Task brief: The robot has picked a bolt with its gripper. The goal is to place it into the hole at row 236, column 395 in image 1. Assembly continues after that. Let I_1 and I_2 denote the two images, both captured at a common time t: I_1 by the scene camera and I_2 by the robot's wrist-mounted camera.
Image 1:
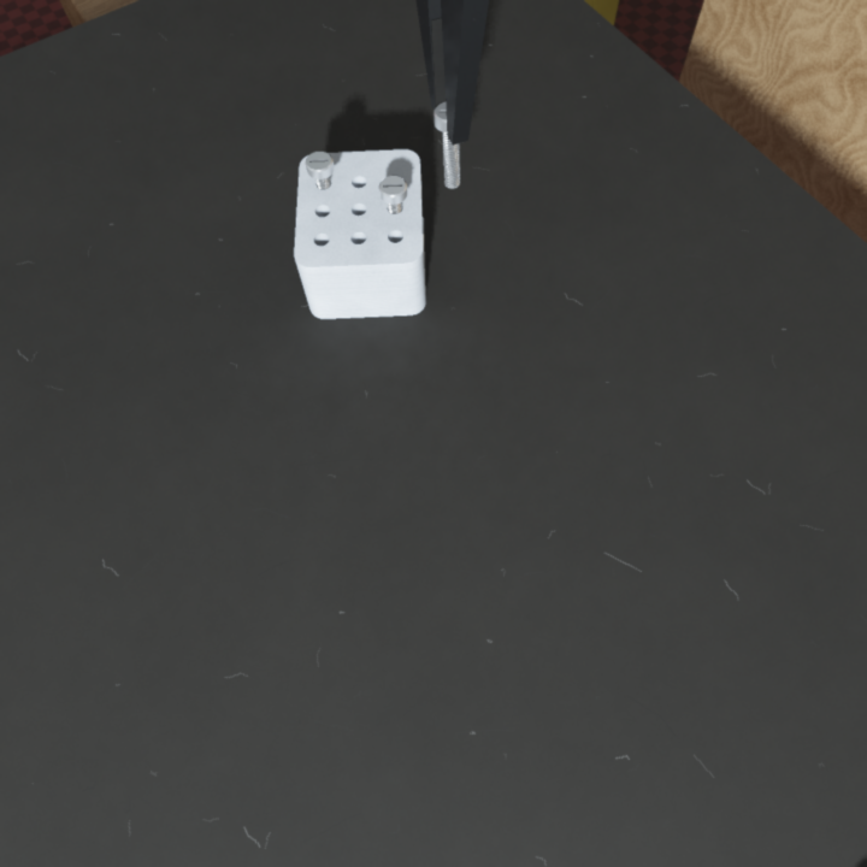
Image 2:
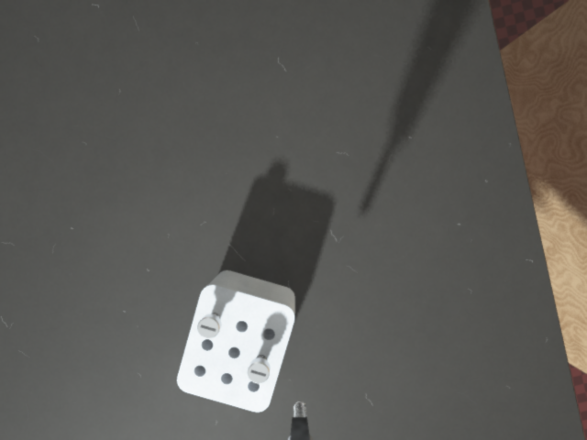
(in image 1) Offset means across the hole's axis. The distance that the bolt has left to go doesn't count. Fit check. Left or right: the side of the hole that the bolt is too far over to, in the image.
Right
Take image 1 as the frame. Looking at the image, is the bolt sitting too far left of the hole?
No
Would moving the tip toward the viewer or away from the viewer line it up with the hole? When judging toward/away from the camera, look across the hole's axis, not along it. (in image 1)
toward
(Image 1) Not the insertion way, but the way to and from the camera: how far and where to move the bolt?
8.0 mm closer to the camera
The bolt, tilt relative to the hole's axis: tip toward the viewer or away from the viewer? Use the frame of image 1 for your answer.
toward
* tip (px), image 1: (452, 183)
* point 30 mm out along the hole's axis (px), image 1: (389, 182)
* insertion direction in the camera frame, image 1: [0.03, 0.43, 0.90]
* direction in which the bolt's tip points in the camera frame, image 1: [0.05, 0.49, 0.87]
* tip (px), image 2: (300, 407)
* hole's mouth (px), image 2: (253, 386)
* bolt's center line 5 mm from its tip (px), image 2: (300, 412)
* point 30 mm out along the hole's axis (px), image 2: (245, 423)
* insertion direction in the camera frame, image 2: [0.01, -0.07, 1.00]
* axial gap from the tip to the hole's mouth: 19.7 mm
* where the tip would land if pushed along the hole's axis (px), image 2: (299, 384)
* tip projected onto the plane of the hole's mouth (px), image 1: (452, 218)
